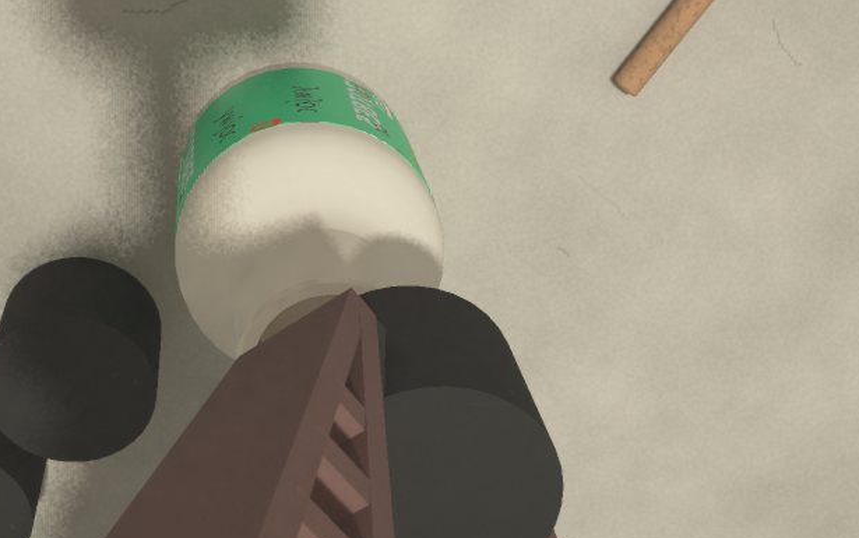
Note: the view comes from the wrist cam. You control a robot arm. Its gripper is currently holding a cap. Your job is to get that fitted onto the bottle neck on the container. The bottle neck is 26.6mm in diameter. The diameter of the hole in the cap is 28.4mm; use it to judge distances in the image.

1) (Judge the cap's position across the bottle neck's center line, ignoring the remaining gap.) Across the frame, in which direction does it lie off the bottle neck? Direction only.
right
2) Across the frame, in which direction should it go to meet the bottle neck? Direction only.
left
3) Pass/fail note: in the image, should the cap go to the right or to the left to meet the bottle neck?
To the left
